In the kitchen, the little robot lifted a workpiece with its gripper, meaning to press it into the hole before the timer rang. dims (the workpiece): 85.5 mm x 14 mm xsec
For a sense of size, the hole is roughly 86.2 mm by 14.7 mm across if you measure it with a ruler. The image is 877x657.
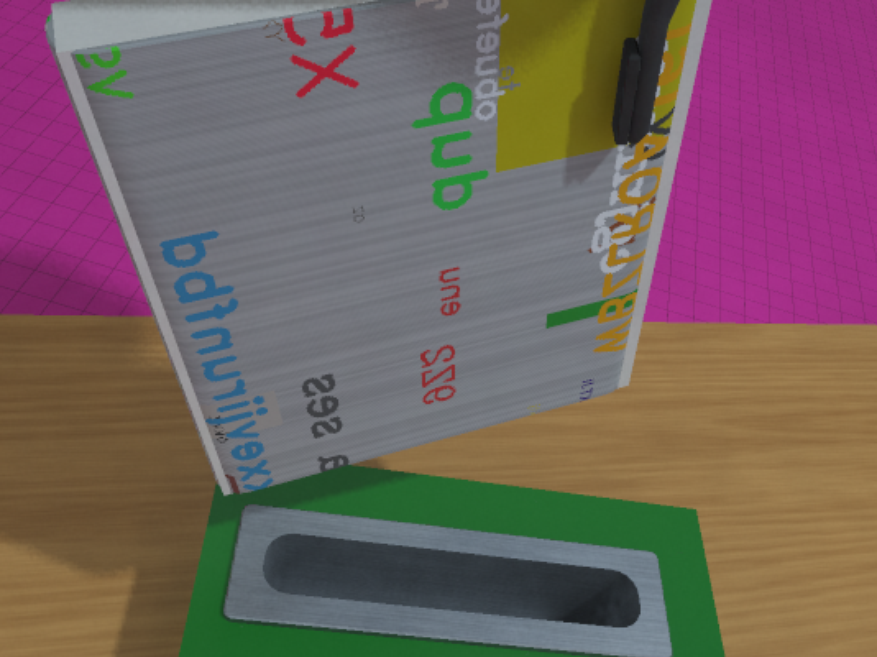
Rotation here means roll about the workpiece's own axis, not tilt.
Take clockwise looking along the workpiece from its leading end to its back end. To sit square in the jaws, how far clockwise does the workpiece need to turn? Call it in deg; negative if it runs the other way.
-19
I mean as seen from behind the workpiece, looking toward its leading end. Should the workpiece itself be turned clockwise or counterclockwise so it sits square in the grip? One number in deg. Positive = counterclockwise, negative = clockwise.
-19
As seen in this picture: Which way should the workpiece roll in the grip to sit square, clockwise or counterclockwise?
clockwise
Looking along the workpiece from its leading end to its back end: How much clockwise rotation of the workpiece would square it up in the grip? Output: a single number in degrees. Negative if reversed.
-19
